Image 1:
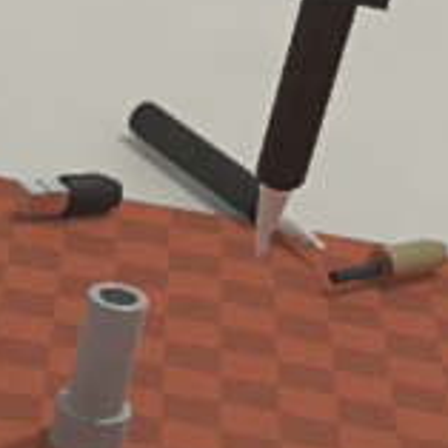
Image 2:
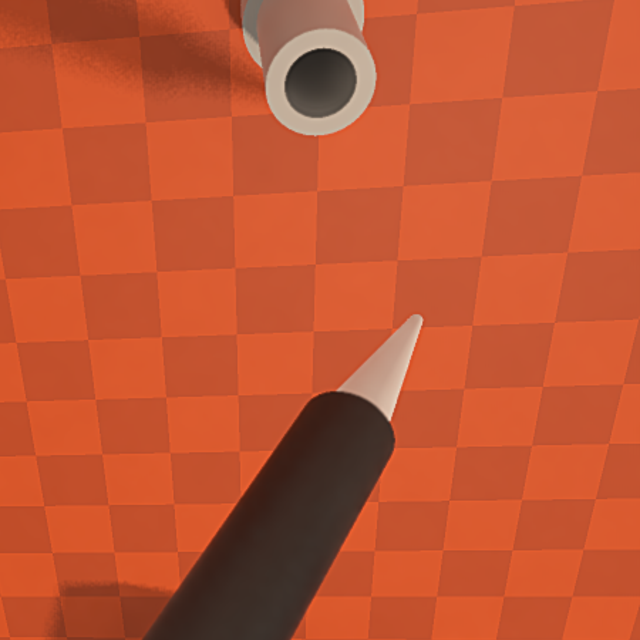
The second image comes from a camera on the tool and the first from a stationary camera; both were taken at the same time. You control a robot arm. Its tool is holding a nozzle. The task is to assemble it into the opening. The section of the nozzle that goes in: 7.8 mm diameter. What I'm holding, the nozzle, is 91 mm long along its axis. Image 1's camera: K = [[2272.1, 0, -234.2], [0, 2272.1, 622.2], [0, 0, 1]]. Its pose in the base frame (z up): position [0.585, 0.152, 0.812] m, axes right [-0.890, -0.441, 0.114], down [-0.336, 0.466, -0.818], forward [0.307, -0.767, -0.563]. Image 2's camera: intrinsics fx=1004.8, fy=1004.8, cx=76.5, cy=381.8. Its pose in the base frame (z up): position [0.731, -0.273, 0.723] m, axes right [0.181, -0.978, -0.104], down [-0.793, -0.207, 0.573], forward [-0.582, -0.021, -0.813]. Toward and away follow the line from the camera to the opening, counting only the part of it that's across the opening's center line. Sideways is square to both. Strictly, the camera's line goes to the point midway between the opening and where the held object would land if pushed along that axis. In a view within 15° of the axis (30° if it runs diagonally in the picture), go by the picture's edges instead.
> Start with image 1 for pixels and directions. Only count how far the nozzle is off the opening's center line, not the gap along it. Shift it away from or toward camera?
Toward
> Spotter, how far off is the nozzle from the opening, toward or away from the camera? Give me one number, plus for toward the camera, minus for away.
-14 mm
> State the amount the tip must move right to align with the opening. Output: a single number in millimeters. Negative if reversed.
-27
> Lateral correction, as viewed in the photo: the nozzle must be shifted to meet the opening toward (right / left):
Left
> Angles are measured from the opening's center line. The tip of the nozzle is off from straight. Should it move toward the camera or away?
toward
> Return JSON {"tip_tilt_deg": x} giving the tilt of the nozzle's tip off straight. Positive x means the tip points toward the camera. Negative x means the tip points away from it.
{"tip_tilt_deg": -25}
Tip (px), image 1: (257, 256)
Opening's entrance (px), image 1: (118, 296)
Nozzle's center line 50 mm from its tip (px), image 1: (303, 94)
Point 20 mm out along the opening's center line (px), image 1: (137, 212)
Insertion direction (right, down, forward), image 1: [-0.11, 0.82, 0.56]
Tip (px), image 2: (416, 319)
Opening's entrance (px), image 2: (320, 83)
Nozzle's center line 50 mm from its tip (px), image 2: (265, 563)
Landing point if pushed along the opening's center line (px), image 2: (404, 282)
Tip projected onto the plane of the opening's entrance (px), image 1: (246, 296)
